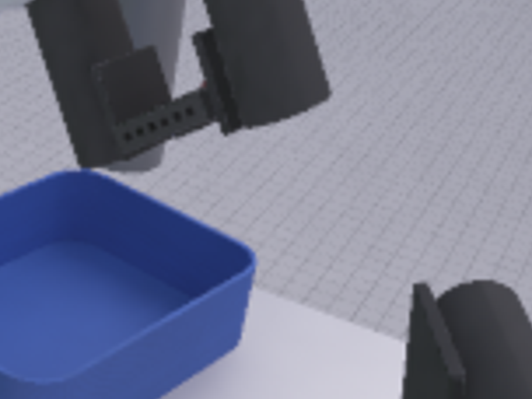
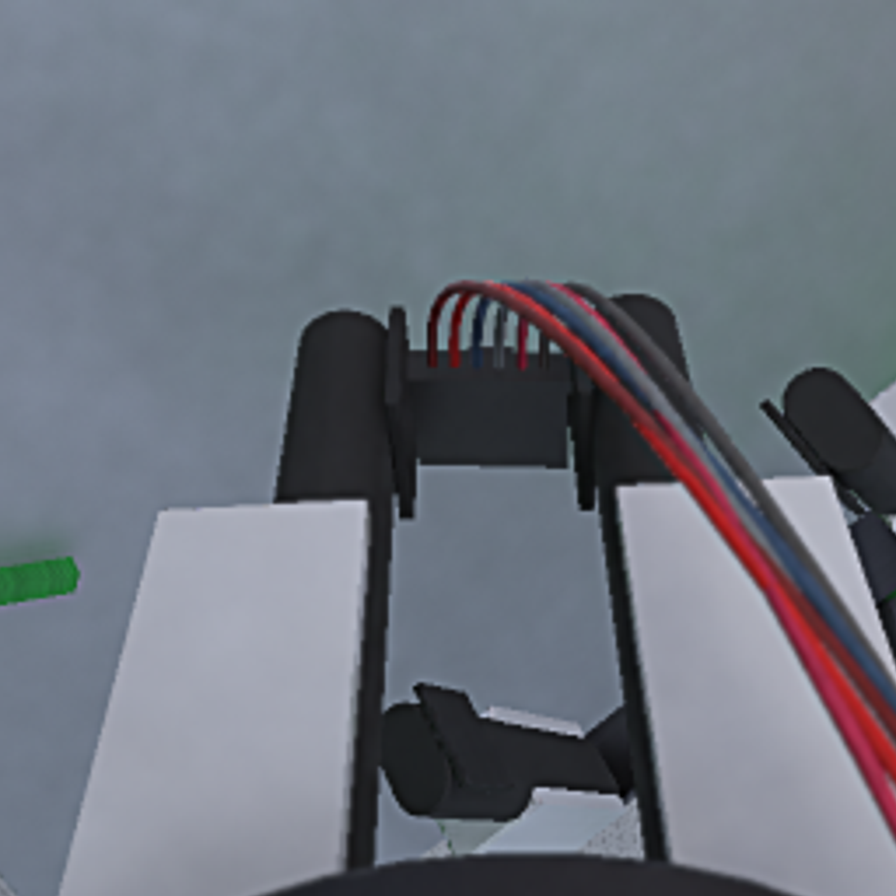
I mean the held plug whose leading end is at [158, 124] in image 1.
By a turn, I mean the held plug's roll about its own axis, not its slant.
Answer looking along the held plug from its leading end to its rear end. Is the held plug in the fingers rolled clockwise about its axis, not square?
no
